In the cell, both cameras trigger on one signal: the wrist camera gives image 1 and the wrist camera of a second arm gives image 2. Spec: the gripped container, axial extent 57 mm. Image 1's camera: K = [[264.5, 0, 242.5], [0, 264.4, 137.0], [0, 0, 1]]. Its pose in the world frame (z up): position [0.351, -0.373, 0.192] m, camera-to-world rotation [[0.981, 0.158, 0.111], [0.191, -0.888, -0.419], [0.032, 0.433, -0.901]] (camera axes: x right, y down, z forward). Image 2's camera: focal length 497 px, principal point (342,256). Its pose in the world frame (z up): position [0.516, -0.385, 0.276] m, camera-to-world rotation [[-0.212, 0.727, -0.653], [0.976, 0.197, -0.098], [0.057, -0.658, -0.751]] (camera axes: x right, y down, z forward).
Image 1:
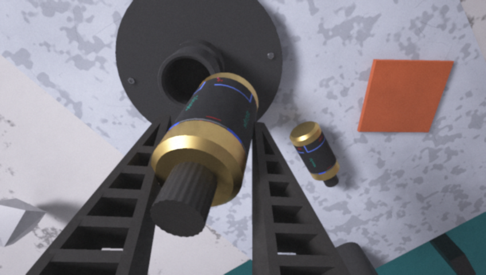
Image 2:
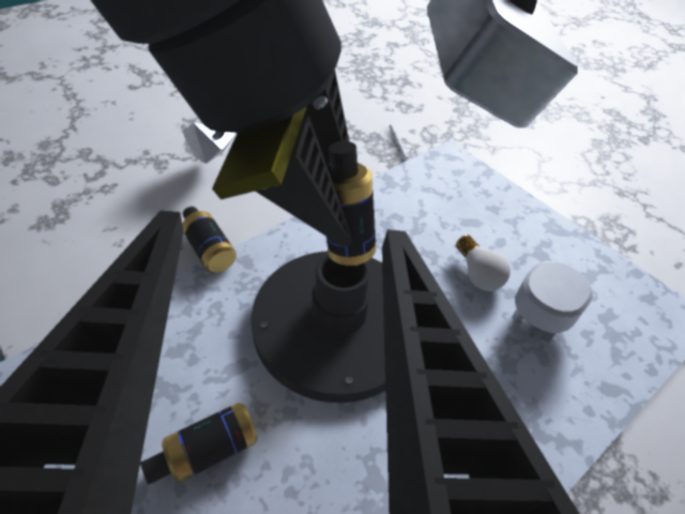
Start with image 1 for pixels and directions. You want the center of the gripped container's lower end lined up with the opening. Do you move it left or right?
left
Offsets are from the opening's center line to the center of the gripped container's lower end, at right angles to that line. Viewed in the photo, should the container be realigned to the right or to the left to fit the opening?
Left
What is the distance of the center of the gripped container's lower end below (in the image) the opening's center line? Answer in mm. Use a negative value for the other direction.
-2.8
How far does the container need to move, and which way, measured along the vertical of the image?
2.8 mm toward the bottom
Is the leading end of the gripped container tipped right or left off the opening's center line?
right
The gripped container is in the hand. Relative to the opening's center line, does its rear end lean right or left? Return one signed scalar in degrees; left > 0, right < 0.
10.0
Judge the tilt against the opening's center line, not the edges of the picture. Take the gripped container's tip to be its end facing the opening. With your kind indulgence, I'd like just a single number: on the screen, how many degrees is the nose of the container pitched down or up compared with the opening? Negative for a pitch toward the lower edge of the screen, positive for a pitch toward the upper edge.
+8.4°
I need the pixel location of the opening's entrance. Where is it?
(188,83)
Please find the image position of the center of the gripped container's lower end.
(228,100)
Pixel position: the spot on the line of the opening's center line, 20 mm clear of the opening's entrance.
(181,93)
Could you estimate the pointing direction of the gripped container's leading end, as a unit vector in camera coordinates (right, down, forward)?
[0.14, -0.55, 0.82]
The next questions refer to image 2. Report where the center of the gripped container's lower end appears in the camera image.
(352,252)
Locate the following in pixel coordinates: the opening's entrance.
(343,269)
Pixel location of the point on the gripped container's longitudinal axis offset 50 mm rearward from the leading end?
(343,161)
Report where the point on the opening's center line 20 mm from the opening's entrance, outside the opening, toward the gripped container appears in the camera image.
(345,246)
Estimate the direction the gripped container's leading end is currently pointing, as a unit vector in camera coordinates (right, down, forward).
[0.09, 0.78, 0.62]
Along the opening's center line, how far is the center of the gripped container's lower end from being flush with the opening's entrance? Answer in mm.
39.2 mm
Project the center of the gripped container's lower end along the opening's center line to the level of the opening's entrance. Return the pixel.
(347,300)
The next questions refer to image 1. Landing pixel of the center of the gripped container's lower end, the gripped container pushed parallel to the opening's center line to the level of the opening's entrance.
(229,77)
